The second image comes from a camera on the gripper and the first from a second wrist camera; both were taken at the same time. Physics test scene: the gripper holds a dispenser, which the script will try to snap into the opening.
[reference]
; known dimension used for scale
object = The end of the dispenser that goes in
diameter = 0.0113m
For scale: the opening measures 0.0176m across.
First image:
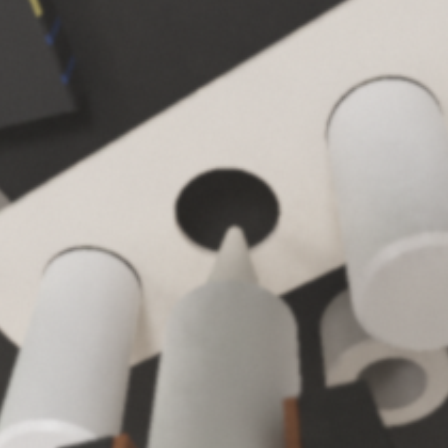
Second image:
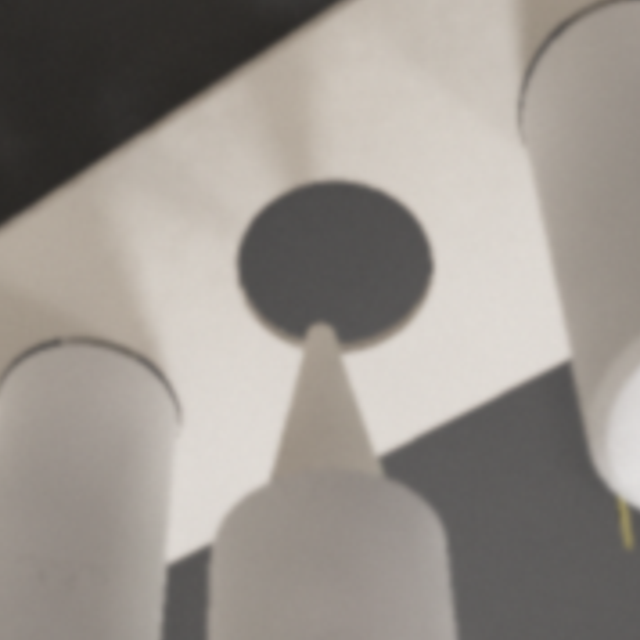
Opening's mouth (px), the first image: (227, 214)
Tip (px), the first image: (234, 233)
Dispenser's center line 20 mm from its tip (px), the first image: (231, 309)
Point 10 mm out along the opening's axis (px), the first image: (226, 250)
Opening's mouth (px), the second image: (335, 271)
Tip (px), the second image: (321, 335)
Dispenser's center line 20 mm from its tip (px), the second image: (327, 501)
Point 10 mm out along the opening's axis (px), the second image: (336, 338)
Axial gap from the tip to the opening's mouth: 0.8 cm
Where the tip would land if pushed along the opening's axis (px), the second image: (320, 285)
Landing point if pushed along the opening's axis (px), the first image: (235, 207)
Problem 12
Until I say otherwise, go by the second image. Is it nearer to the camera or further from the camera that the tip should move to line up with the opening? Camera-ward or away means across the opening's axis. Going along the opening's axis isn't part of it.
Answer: Nearer
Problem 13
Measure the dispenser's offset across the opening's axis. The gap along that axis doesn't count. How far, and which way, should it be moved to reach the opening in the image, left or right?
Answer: 1 mm right
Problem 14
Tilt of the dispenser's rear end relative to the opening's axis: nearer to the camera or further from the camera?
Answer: Further
